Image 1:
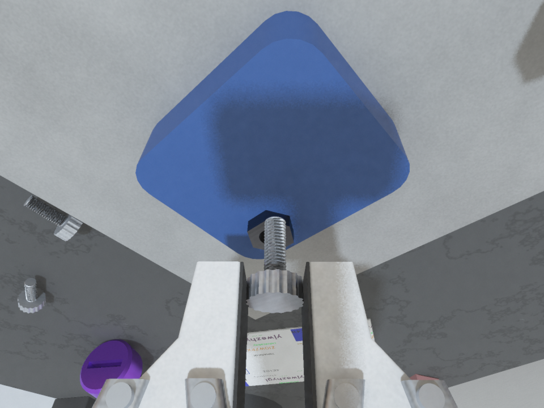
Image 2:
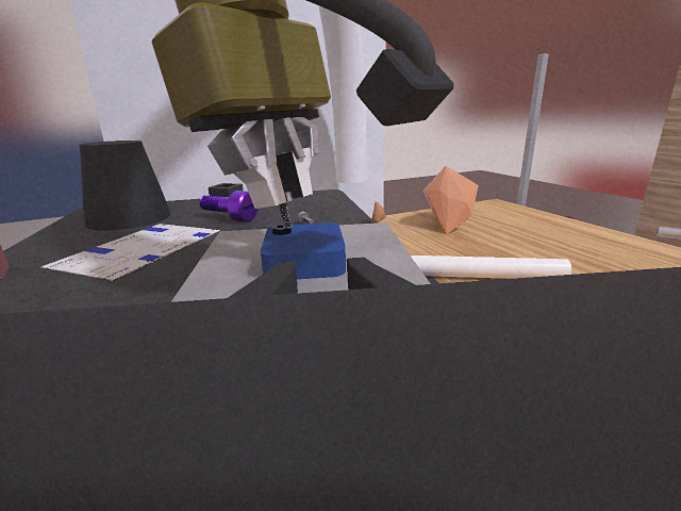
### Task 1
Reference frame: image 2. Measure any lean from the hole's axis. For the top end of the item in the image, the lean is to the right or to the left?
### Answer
left

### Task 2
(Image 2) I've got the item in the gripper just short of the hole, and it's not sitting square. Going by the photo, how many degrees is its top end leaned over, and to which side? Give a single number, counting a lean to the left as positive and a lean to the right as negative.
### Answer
8°

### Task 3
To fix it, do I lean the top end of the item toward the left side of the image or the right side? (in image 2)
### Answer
Right side

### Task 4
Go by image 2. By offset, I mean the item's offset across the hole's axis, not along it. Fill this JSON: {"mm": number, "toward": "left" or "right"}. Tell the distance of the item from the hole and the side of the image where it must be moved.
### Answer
{"mm": 4.3, "toward": "left"}

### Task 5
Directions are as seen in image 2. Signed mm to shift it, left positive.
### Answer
4.3 mm

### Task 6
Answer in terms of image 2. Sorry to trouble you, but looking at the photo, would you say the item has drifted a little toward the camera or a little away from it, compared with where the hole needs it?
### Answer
toward

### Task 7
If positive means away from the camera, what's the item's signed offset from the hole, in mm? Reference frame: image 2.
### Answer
-6.3 mm

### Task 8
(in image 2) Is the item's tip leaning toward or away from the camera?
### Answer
It's leaning toward the camera.

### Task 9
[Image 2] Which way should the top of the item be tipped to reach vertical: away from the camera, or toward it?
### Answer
toward

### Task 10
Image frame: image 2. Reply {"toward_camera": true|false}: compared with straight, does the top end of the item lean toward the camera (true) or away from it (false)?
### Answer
{"toward_camera": false}
